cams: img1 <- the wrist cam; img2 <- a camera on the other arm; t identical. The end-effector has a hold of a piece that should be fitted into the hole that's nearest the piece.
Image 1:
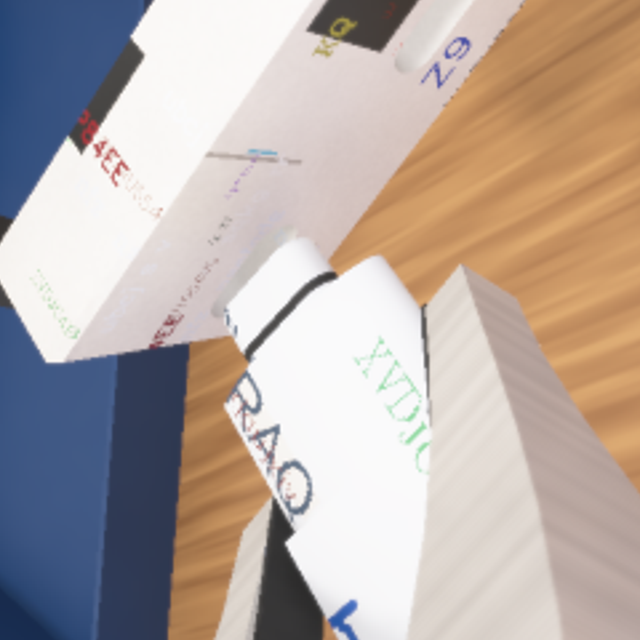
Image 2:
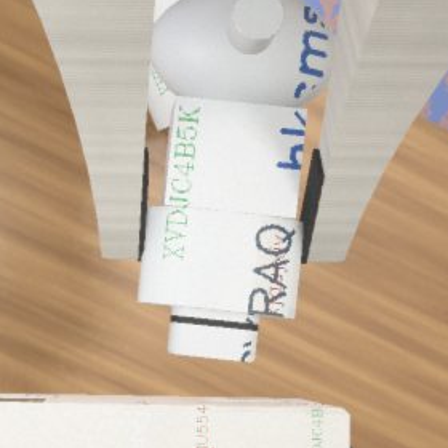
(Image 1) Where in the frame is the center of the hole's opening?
(254, 272)
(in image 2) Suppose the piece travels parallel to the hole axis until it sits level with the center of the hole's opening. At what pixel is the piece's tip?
(210, 402)
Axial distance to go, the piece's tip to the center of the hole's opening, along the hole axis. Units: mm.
7.1 mm
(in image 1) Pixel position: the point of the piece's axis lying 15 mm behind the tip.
(341, 395)
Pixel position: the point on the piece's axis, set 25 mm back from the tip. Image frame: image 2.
(227, 201)
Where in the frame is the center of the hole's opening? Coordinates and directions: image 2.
(244, 400)
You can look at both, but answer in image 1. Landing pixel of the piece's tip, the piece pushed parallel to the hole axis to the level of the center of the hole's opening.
(230, 232)
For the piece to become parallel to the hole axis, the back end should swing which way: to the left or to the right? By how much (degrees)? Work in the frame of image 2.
5° left
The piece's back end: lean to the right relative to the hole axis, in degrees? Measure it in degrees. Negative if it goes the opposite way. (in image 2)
5
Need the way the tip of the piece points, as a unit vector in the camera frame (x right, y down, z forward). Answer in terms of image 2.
[-0.11, 0.99, -0.01]
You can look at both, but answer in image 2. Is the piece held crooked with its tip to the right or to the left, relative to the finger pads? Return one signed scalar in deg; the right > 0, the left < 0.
-5
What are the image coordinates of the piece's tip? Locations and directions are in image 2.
(210, 357)
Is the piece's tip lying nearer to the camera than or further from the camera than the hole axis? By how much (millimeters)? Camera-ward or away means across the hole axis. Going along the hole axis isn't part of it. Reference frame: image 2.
10.3 mm nearer
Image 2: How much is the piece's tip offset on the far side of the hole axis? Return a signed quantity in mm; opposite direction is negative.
-10.3
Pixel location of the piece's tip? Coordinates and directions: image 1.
(266, 278)
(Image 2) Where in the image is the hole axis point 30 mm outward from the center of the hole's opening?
(246, 221)
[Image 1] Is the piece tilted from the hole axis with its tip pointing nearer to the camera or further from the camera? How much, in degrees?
2° nearer
